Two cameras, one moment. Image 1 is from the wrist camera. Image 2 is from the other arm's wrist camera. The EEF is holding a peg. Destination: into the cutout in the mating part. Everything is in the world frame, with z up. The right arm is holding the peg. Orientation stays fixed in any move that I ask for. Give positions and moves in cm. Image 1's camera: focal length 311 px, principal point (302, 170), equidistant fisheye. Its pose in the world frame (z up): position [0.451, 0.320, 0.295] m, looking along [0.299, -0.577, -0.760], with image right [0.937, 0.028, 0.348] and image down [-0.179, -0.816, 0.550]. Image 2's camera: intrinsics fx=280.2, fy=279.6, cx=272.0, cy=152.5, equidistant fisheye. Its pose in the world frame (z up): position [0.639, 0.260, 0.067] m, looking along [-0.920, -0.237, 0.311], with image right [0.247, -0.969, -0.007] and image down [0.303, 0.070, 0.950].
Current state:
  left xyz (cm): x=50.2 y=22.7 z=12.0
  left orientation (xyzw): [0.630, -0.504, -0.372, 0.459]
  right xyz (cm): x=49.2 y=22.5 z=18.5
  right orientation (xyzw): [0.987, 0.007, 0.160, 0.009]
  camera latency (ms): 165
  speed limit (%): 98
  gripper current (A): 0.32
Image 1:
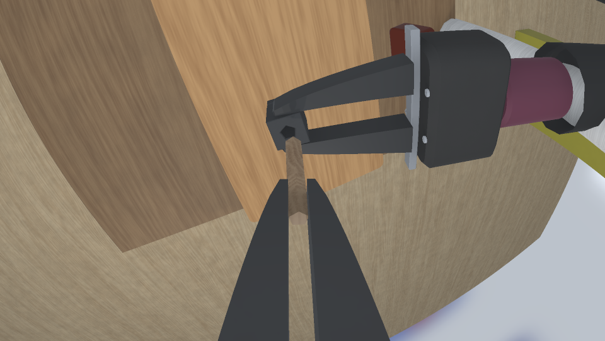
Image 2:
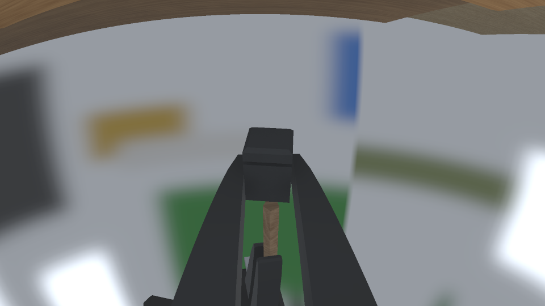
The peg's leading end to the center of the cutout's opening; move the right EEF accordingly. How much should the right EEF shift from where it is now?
x=0.1 y=0.1 z=-1.1

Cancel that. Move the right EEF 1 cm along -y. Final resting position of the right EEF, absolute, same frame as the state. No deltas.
x=49.2 y=21.5 z=18.5
